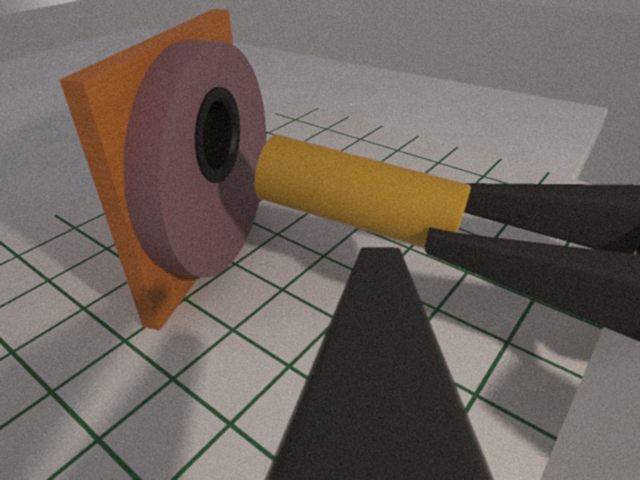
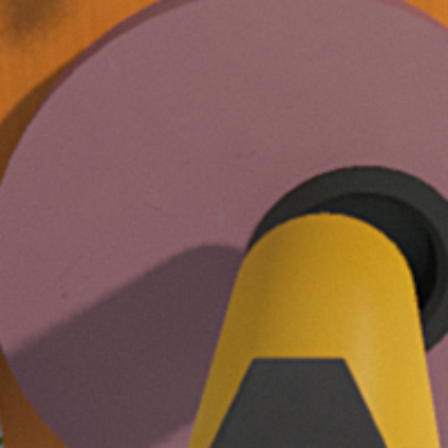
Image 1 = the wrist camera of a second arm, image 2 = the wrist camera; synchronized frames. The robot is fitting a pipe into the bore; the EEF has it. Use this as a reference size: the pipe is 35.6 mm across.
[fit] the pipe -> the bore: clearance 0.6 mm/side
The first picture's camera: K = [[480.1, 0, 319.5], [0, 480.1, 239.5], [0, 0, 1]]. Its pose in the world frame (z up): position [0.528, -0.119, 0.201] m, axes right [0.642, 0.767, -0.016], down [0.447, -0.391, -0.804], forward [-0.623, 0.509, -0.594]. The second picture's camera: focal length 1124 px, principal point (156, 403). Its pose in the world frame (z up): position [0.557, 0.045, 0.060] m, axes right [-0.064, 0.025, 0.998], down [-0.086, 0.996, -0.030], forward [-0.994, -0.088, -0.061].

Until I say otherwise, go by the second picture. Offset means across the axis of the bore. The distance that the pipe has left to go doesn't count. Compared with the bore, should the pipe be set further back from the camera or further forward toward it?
Further back

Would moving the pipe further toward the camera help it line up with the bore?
No

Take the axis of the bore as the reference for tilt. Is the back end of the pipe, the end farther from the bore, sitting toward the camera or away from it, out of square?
Toward the camera

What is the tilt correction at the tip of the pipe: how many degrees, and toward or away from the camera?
7° toward the camera

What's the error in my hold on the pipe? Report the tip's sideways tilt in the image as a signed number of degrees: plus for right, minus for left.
5°

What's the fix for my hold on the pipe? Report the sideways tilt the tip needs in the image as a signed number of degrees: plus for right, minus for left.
-5°

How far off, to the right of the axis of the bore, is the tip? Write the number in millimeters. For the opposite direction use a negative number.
-8.2
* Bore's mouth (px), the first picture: (220, 136)
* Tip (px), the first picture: (270, 167)
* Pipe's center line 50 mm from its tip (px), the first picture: (358, 192)
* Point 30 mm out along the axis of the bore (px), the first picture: (272, 141)
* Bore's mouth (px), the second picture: (357, 278)
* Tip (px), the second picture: (322, 301)
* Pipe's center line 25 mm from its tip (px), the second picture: (319, 347)
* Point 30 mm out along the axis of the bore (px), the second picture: (374, 336)
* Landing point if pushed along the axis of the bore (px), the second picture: (310, 244)
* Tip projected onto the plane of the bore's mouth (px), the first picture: (216, 160)
